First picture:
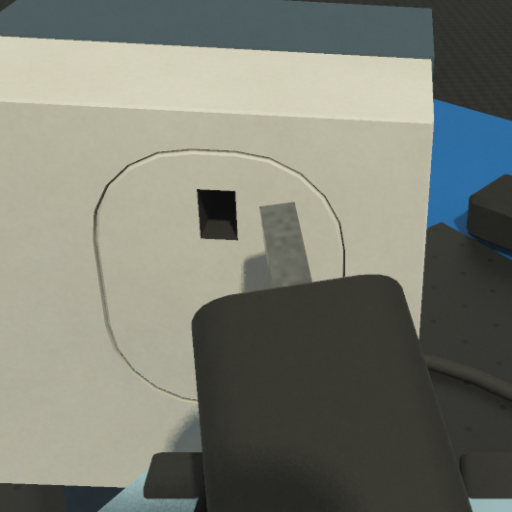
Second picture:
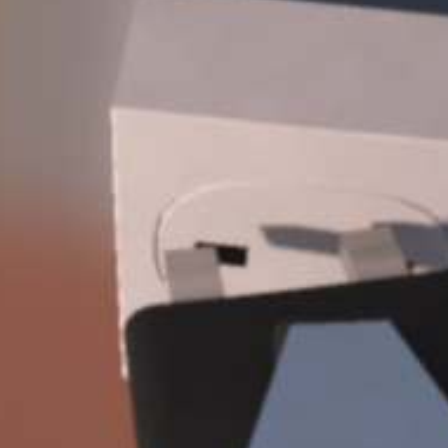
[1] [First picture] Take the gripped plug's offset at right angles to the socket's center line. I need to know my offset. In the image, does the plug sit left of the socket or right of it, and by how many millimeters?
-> Right of it, 8 mm
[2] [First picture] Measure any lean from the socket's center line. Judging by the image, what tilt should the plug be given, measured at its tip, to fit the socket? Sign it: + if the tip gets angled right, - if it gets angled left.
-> 17°
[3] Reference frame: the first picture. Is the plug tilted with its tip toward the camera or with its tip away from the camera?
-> It's tilted 9° with its tip toward the camera.
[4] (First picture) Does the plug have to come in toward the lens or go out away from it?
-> out
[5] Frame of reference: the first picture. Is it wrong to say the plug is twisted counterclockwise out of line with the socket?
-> No
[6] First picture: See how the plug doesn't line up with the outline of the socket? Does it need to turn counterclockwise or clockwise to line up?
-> clockwise
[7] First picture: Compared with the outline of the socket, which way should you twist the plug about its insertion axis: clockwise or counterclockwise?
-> Twist it clockwise.
